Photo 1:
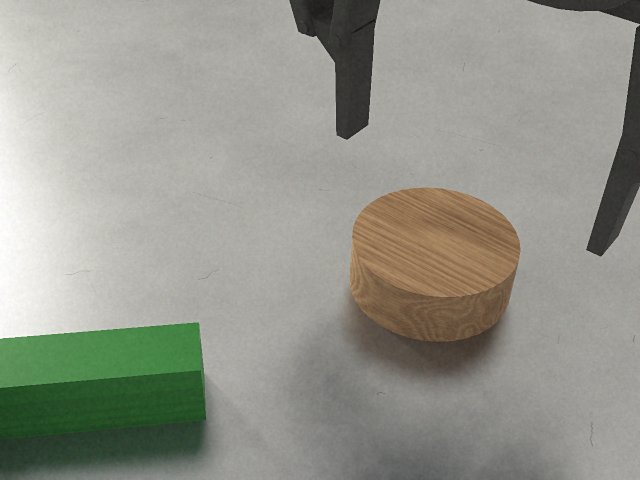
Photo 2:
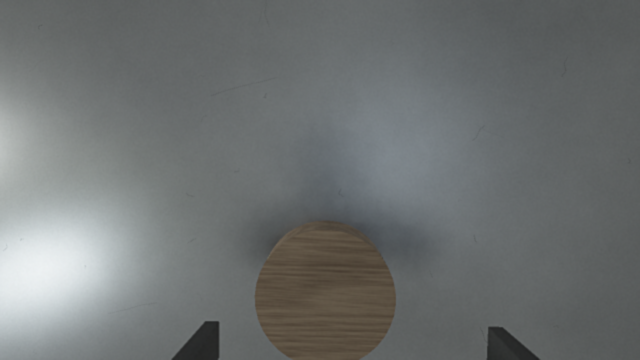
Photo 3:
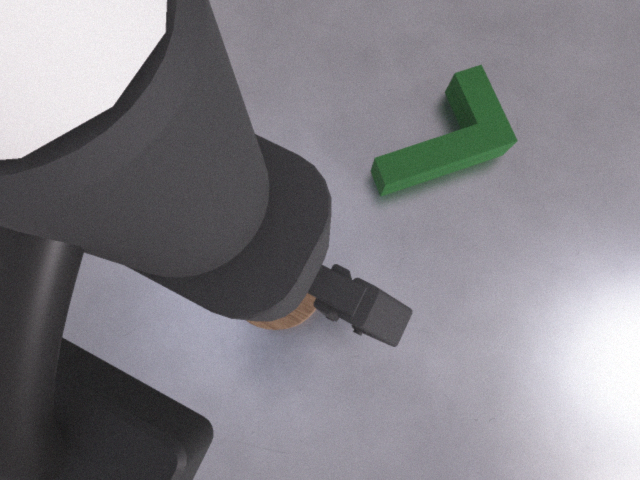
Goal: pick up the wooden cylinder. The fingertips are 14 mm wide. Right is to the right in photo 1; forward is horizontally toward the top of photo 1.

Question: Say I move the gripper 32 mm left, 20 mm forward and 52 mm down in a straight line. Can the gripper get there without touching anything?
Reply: No
